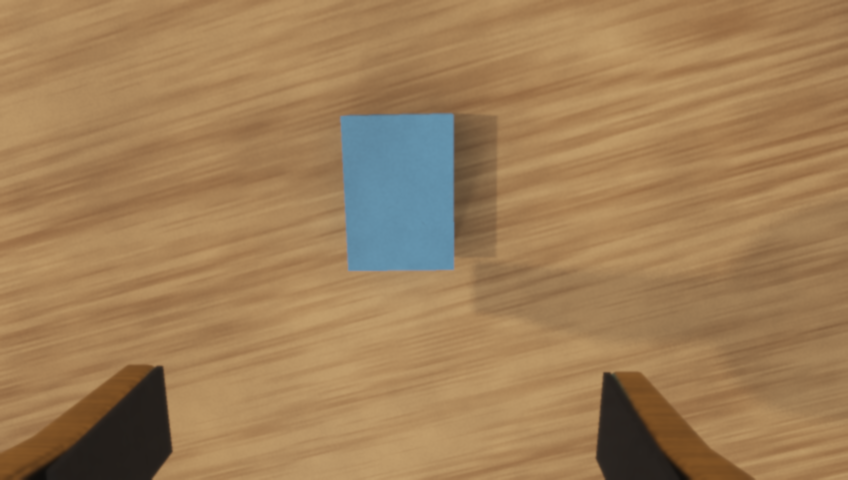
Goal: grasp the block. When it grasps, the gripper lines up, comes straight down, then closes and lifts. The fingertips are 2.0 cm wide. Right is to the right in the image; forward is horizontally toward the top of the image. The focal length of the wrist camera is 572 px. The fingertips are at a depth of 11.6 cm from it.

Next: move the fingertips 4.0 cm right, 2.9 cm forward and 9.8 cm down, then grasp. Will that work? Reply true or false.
false

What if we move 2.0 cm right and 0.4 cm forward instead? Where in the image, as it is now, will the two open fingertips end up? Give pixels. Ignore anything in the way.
(265, 391) and (701, 397)
